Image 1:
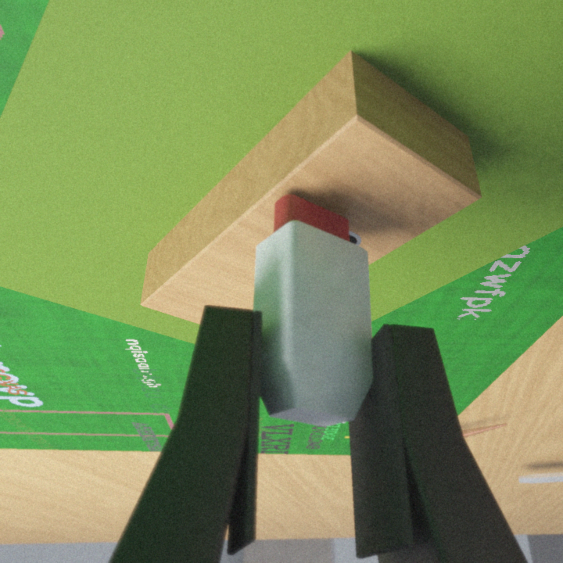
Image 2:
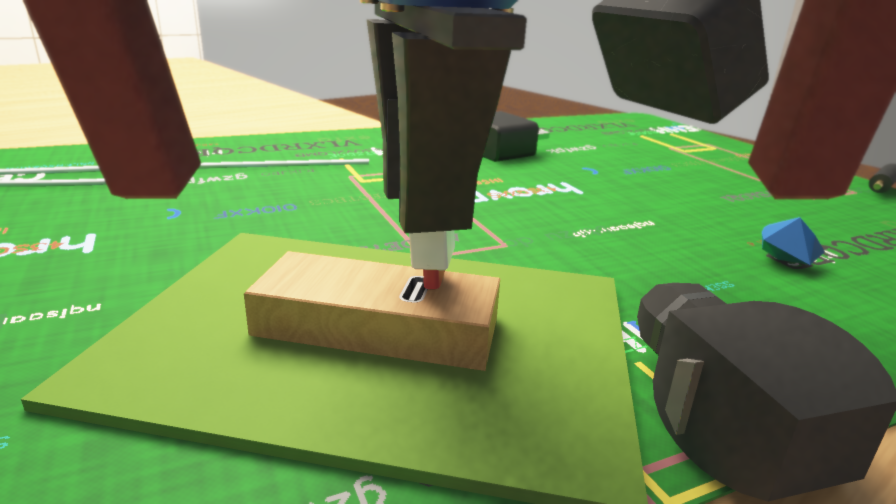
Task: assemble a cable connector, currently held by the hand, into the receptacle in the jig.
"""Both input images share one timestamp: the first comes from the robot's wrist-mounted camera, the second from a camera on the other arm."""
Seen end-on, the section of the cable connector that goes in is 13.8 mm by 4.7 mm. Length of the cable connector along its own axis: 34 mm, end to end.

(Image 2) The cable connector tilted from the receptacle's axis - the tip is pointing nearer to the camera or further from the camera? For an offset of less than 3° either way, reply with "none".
none

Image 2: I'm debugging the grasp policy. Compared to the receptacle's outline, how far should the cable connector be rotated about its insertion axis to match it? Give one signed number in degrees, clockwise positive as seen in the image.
2°

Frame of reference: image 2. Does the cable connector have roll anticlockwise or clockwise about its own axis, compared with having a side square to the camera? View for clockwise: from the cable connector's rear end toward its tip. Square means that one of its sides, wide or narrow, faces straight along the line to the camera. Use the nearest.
clockwise

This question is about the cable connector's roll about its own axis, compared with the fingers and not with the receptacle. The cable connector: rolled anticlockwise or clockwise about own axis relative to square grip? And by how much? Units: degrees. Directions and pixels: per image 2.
clockwise, 24°

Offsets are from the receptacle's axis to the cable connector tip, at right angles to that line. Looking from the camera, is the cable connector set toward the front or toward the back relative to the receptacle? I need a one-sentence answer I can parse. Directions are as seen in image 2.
It is set toward the back.

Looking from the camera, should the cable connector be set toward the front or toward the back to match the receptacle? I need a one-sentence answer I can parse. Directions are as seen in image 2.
It should be set toward the front.
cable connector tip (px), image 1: [312, 212]
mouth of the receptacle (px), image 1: [322, 232]
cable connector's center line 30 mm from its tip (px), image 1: [311, 388]
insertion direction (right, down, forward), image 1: [0.01, -0.86, 0.52]
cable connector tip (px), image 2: [435, 278]
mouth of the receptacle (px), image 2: [416, 288]
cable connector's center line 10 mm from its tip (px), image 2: [433, 247]
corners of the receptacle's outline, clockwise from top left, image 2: [412, 276], [430, 278], [419, 301], [400, 299]
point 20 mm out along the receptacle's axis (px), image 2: [417, 224]
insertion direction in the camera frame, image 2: [-0.04, 0.91, 0.42]
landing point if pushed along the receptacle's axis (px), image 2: [435, 281]
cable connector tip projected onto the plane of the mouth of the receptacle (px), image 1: [312, 207]
